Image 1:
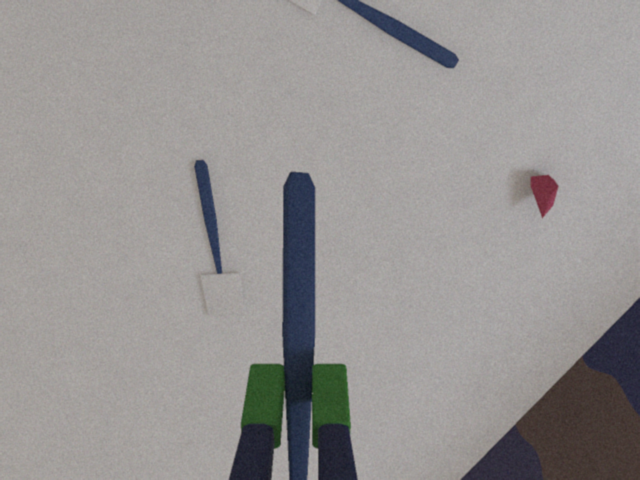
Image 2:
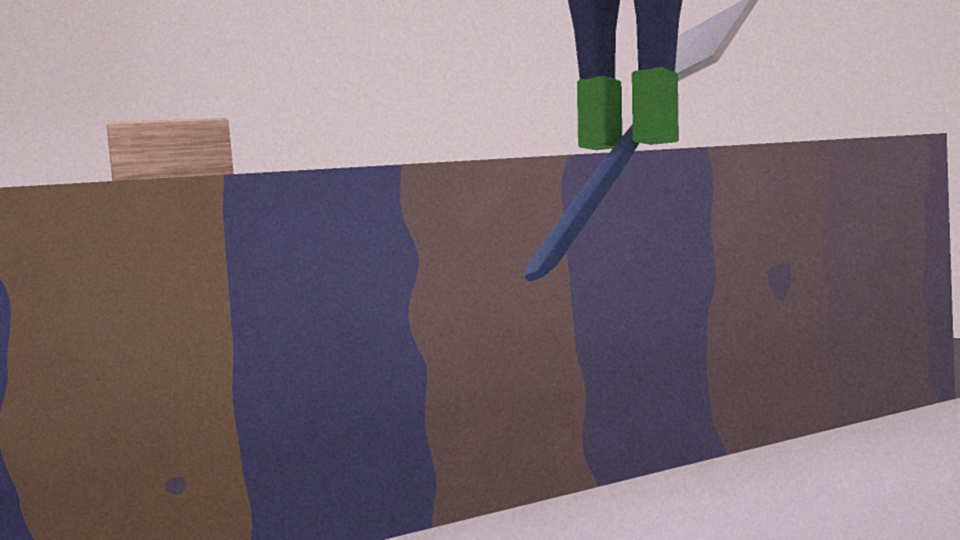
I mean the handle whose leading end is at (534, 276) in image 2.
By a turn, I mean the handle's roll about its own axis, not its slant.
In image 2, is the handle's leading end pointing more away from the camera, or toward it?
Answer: Toward
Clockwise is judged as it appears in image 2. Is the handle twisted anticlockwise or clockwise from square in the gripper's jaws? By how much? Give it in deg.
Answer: Anticlockwise, 18°
